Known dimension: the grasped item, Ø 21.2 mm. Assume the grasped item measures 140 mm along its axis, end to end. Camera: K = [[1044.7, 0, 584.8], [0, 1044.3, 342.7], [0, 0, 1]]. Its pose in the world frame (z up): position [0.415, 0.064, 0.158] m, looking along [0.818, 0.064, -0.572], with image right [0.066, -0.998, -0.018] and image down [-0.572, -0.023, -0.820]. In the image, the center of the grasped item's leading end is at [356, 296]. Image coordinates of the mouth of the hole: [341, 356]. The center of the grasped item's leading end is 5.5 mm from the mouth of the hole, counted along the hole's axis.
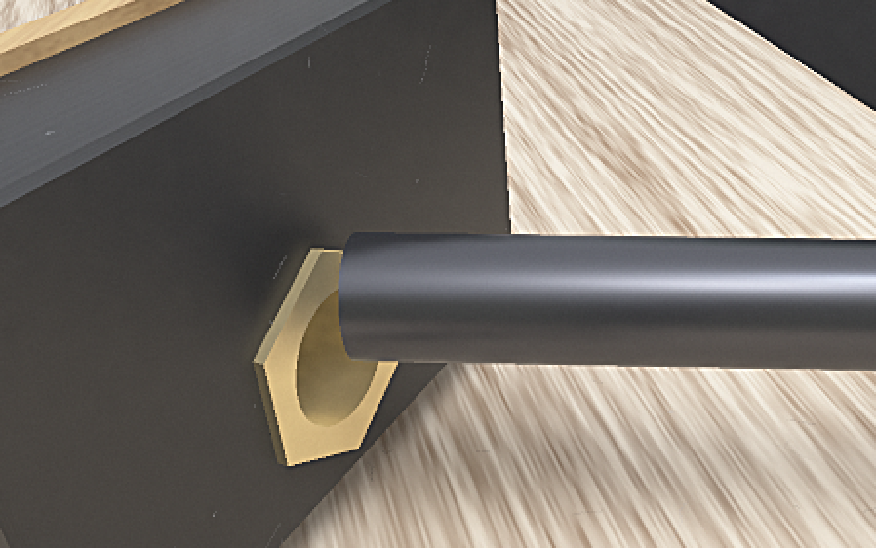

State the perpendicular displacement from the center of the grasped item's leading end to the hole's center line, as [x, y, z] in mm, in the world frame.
[0.1, 0.0, -13.6]
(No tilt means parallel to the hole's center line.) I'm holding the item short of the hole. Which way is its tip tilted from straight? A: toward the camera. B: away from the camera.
A
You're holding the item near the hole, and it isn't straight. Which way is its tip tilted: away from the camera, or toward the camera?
toward
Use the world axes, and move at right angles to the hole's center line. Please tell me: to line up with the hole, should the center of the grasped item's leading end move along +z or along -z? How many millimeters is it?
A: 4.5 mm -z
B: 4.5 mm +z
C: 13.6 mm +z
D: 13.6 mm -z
D
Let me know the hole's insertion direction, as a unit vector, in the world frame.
[0.34, 0.94, 0.00]
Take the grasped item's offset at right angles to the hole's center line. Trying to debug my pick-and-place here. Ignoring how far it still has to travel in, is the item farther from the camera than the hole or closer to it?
Closer
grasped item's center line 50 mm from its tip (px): [661, 301]
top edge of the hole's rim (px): [359, 285]
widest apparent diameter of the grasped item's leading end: 129 px
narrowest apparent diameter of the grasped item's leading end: 34 px
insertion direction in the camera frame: [-0.92, -0.22, 0.34]
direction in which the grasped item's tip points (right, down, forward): [-1.00, -0.02, 0.05]
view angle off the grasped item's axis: 75°
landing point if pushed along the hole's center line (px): [328, 290]
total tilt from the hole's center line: 21°
